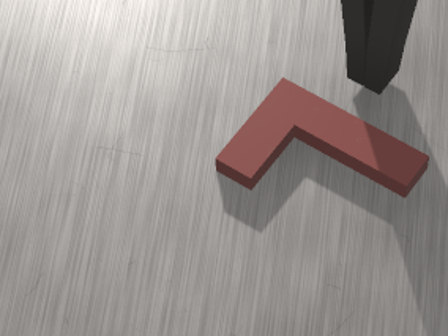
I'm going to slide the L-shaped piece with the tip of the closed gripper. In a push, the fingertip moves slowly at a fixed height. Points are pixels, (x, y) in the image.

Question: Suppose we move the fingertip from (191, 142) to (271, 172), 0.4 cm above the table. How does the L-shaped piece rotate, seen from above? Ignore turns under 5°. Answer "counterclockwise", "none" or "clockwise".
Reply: counterclockwise
